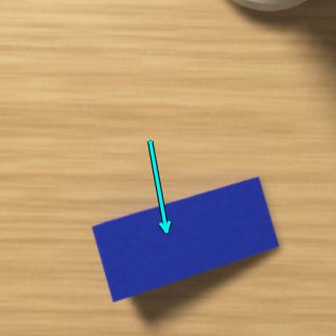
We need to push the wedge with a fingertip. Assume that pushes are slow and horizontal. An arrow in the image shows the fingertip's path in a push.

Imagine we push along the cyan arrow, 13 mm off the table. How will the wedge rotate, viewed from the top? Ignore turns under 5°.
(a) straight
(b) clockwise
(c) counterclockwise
a
